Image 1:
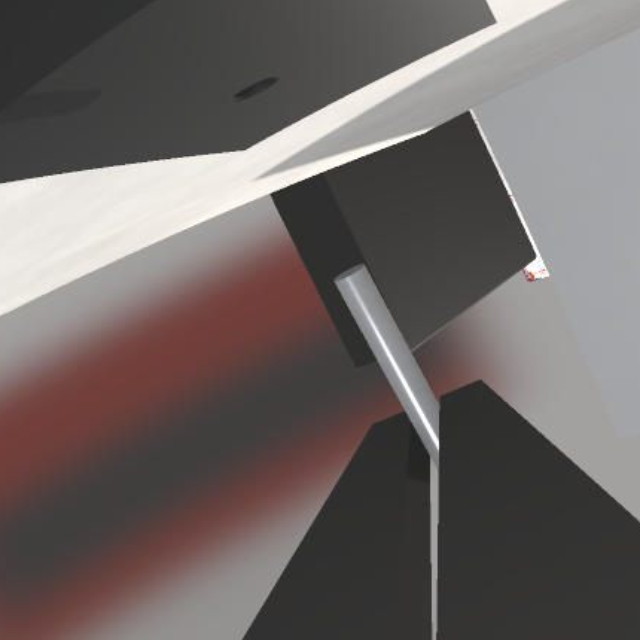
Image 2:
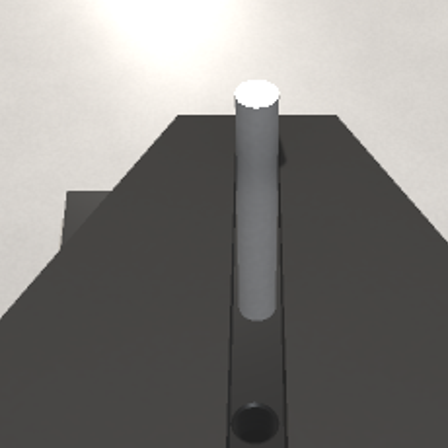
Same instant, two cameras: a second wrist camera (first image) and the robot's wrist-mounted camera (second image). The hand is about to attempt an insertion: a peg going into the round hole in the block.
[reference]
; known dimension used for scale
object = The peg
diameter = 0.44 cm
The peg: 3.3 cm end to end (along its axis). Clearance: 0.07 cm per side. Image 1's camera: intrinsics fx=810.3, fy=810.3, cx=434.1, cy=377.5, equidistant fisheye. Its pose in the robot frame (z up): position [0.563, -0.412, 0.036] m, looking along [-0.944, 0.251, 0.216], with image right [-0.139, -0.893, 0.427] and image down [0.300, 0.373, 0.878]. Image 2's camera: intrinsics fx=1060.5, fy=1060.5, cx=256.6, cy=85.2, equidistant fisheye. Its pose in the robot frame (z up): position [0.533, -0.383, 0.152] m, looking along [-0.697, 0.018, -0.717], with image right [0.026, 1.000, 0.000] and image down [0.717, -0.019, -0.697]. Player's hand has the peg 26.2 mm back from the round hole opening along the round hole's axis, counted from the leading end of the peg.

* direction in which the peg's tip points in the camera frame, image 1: [-0.44, -0.83, -0.34]
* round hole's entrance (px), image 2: (255, 423)

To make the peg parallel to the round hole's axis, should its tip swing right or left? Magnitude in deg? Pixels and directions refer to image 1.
2 degrees right

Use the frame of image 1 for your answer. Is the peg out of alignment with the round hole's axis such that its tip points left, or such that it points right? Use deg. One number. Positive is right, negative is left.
-2

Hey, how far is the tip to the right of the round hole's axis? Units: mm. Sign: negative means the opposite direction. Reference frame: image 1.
0.6
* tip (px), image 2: (257, 306)
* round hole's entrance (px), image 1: (254, 89)

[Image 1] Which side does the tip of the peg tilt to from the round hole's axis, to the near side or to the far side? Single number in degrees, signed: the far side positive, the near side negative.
-7

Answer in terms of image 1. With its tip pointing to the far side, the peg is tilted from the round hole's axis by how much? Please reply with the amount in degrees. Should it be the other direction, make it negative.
-7
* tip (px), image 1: (349, 272)
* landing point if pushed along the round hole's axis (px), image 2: (257, 403)
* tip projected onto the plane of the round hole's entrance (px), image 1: (260, 91)
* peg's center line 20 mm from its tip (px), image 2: (257, 188)
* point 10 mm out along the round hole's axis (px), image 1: (288, 159)
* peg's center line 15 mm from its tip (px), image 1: (401, 370)
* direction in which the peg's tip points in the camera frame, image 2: [0.00, 0.78, 0.62]

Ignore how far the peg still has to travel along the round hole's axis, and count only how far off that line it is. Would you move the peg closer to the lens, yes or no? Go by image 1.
Yes

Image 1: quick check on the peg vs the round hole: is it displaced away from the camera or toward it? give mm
away from the camera, 3.1 mm
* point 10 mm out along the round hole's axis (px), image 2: (255, 391)
